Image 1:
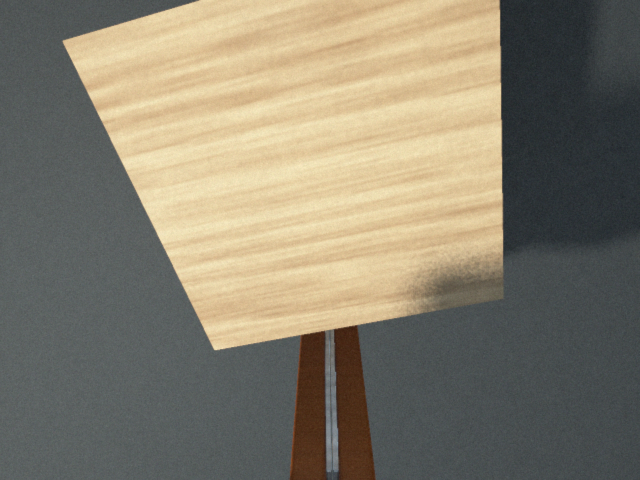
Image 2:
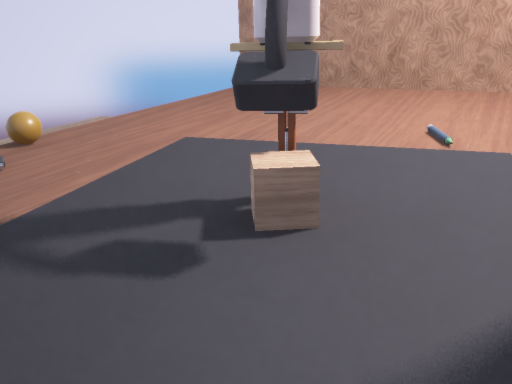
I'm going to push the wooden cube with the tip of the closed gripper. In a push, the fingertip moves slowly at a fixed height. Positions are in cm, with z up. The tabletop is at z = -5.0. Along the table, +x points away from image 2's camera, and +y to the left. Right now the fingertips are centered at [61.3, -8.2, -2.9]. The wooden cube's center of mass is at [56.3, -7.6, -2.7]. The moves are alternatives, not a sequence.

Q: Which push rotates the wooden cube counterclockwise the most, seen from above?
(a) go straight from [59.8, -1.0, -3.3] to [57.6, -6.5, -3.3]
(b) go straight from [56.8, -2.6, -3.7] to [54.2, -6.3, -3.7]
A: (b)
